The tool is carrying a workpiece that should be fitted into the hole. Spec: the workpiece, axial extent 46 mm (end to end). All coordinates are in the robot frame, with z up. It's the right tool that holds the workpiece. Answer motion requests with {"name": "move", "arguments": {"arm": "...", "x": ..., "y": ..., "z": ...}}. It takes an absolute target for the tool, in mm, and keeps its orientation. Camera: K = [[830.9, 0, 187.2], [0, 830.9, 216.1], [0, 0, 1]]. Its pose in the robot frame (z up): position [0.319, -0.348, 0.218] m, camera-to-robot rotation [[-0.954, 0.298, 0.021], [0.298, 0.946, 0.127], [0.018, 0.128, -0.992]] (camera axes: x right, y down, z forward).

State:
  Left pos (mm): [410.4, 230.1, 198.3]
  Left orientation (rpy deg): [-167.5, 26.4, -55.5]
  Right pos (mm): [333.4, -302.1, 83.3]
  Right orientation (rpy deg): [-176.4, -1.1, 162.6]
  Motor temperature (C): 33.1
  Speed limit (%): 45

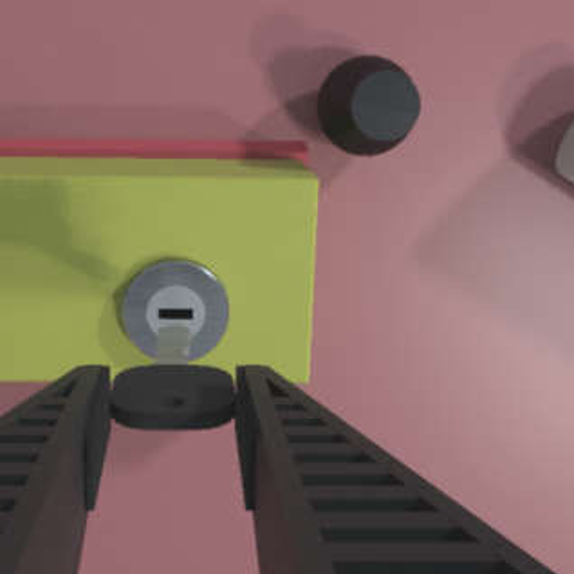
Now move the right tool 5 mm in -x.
{"name": "move", "arguments": {"arm": "right", "x": 328.4, "y": -302.1, "z": 83.3}}

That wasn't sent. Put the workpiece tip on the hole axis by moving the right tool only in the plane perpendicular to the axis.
{"name": "move", "arguments": {"arm": "right", "x": 333.6, "y": -301.4, "z": 83.2}}
